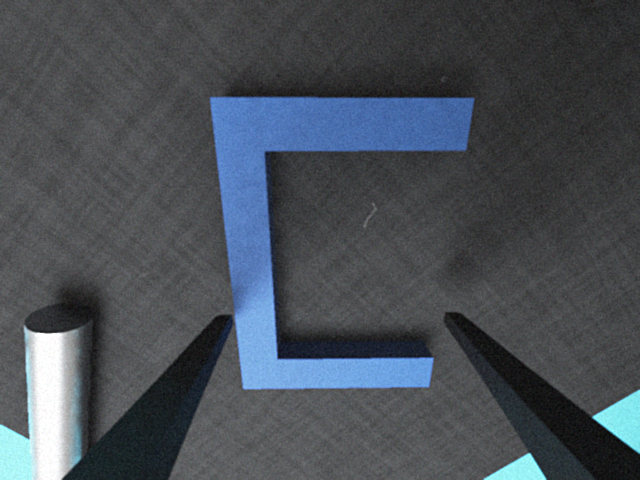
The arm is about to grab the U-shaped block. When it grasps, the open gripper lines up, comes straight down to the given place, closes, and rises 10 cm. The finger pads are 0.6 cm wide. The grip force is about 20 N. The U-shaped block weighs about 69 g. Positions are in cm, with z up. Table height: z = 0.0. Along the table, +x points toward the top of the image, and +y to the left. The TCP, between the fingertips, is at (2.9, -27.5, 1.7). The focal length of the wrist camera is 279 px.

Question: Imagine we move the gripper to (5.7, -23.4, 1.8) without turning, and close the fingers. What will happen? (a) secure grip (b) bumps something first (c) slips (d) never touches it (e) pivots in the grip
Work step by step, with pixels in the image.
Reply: Open fingertips: (130, 265) and (360, 263)
Their height above the table: 1.8 cm
Way in: clear.
Between the pads: nothing. They close 0.4 cm short of it.
Answer: d

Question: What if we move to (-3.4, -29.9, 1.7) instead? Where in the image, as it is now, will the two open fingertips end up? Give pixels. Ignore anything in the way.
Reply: (290, 418) and (472, 415)

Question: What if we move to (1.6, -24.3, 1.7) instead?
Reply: (170, 343) and (376, 340)
